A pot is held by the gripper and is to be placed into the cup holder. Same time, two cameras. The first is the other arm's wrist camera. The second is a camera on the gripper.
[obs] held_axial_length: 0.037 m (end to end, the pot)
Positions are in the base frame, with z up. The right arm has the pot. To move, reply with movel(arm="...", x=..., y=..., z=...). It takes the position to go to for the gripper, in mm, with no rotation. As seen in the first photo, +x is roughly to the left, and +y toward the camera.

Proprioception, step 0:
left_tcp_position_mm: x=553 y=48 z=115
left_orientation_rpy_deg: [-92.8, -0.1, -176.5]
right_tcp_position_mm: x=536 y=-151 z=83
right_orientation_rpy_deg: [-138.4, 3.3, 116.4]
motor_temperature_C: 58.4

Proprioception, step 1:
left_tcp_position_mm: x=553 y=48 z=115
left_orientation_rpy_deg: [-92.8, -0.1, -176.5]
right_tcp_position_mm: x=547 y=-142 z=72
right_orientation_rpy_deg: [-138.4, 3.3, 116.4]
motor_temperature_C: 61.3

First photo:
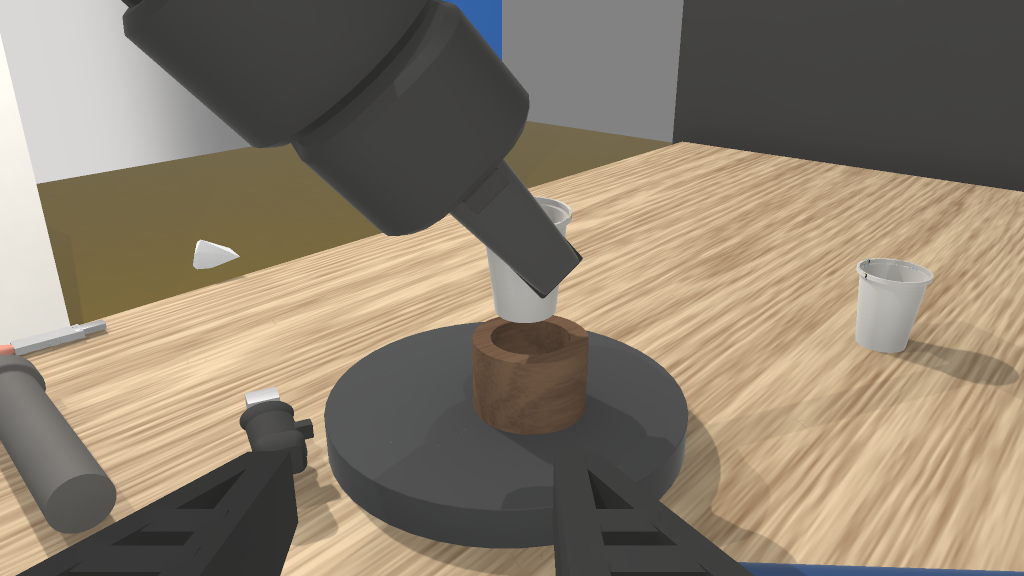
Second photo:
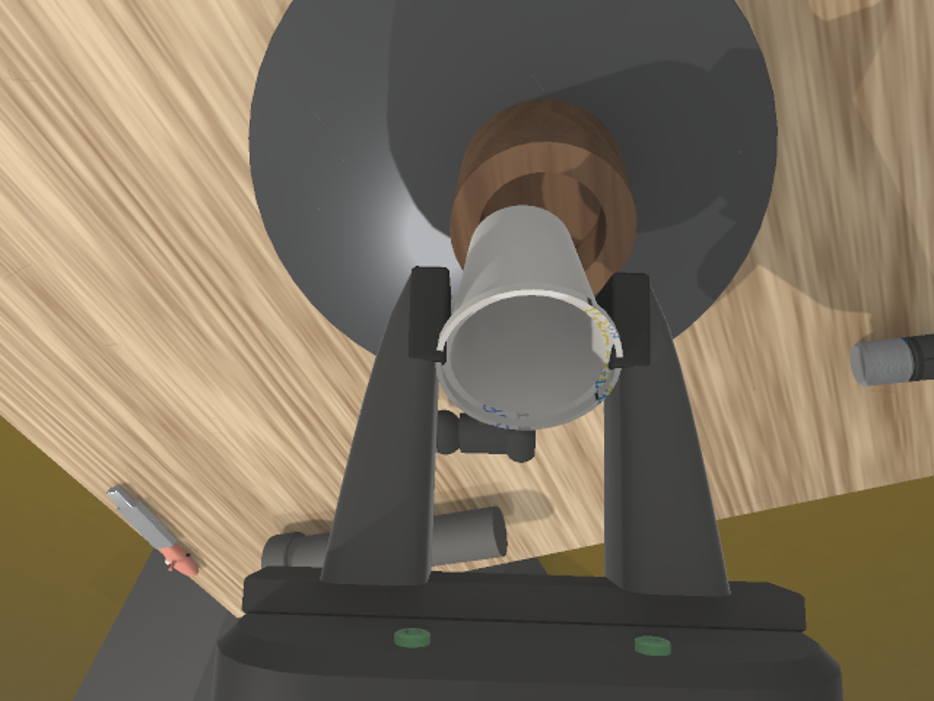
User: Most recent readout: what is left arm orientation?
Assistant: [-92.8, -0.1, -176.5]

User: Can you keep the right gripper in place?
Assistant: movel(arm="right", x=547, y=-142, z=72)
